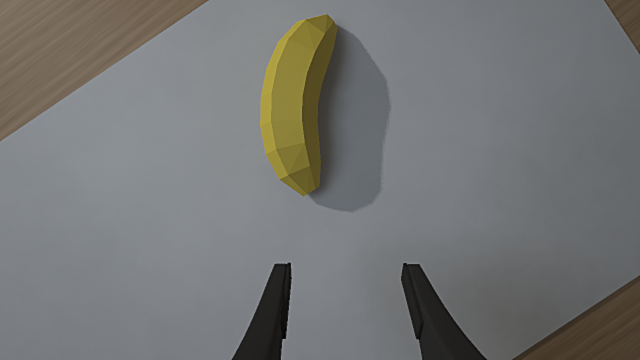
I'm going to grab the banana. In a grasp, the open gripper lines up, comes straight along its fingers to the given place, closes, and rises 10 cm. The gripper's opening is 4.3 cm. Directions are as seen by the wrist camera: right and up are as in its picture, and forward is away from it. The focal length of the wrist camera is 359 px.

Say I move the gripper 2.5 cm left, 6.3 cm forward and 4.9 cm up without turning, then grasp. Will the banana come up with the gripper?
Yes.

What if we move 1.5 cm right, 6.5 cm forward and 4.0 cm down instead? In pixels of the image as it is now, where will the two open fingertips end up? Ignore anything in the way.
(326, 311) and (402, 311)
